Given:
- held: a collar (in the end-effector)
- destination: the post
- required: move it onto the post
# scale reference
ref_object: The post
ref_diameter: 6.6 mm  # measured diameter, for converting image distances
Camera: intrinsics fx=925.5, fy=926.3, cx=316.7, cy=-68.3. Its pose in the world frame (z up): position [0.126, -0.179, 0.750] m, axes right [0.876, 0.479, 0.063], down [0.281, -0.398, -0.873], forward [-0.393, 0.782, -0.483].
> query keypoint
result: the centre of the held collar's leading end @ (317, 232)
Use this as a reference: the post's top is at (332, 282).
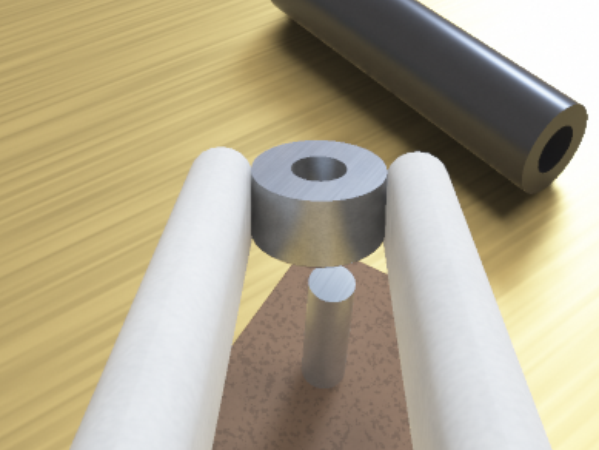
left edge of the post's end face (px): (308, 279)
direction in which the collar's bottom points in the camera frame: [-0.02, 0.98, 0.20]
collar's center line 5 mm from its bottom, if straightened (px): (320, 205)
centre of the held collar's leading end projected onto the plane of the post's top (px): (313, 283)
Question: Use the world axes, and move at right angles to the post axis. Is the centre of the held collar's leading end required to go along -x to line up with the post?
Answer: no
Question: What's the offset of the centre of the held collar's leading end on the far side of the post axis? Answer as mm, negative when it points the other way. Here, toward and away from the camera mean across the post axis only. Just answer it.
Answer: -0.5
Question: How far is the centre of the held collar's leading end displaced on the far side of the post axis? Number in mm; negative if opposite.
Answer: -0.5
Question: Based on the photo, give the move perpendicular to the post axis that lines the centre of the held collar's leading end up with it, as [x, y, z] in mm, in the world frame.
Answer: [2.2, 1.5, 0.0]
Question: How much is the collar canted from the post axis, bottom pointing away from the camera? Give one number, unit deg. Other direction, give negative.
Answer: -17
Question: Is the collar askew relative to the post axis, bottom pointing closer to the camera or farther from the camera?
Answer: closer
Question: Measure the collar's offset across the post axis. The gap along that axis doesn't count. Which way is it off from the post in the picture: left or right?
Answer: Left
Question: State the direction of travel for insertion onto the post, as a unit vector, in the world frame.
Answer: [0.00, 0.00, -1.00]
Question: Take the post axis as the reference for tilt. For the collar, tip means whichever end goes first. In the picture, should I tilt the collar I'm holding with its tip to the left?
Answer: Yes
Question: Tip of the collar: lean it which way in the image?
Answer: Left
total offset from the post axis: 2.7 mm
